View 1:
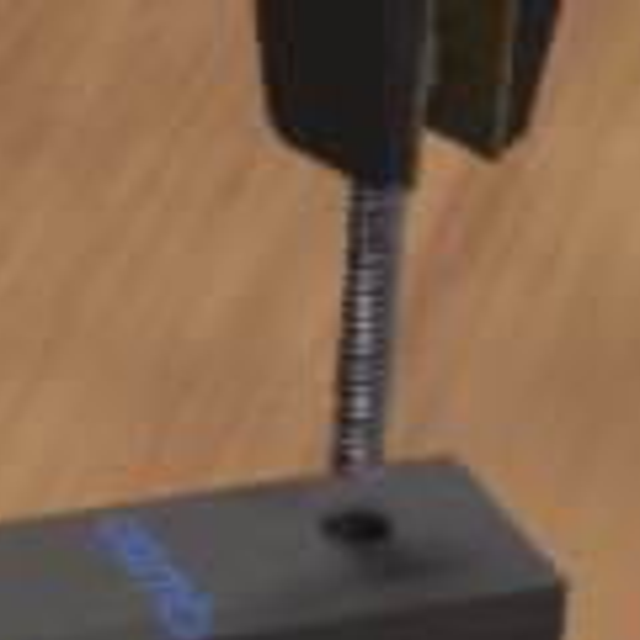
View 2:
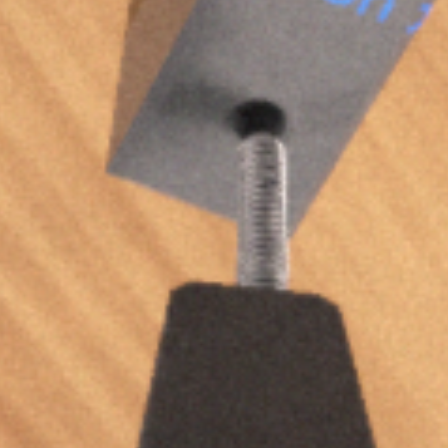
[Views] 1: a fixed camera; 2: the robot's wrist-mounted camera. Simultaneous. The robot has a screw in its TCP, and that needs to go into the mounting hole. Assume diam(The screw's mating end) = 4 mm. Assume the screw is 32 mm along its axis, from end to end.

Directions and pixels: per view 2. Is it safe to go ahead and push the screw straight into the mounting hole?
Yes. It's lined up and straight, so slide it straight in.
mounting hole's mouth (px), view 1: (356, 520)
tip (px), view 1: (355, 468)
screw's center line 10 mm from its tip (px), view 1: (366, 333)
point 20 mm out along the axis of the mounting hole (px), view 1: (377, 250)
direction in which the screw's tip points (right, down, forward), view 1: [0.02, 0.80, 0.60]
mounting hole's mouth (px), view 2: (259, 126)
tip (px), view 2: (261, 151)
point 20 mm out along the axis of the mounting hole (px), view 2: (259, 279)
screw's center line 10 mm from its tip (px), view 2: (261, 226)
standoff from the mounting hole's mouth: 4.0 mm
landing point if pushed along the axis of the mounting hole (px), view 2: (261, 124)
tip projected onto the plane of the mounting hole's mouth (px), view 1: (351, 521)
